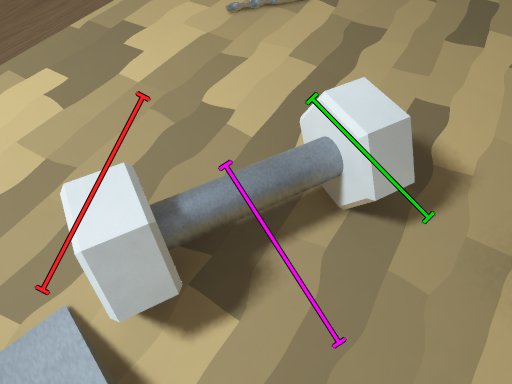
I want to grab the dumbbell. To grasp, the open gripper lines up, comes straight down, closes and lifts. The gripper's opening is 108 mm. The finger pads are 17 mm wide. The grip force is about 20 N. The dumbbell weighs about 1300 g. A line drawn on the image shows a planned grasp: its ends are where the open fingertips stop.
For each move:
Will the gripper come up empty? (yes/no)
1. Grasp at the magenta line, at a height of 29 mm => no
